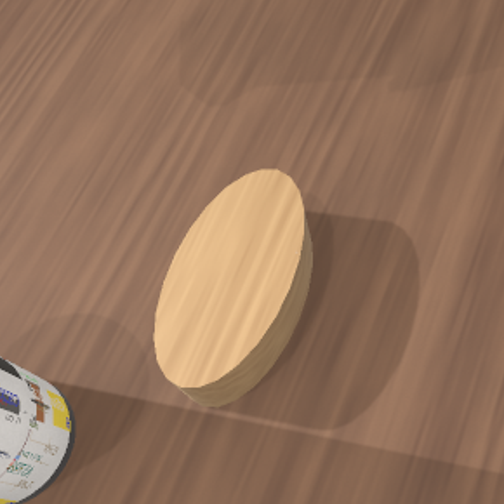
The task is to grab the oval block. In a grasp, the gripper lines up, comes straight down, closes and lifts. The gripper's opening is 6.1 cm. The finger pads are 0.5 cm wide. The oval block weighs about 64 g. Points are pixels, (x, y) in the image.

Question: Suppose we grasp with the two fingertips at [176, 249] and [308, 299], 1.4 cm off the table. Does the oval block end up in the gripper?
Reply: Yes
